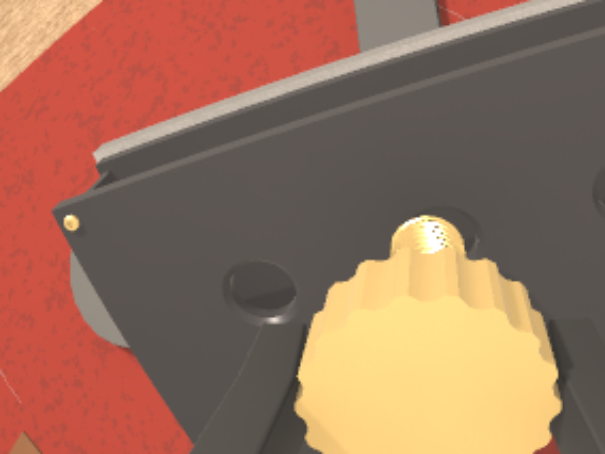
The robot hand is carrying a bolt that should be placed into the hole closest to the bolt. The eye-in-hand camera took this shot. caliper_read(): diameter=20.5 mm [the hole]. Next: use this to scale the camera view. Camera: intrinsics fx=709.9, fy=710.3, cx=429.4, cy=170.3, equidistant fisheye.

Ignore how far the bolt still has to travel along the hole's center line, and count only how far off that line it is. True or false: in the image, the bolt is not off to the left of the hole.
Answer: False
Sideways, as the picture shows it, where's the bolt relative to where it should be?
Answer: Too far left
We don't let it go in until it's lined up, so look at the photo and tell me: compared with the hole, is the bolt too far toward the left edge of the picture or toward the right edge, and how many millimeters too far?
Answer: Toward the left edge, 4.0 mm
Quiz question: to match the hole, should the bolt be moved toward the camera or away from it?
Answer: Away from it
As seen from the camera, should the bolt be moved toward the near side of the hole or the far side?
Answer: far
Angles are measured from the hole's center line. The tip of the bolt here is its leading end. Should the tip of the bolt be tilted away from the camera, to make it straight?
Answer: No
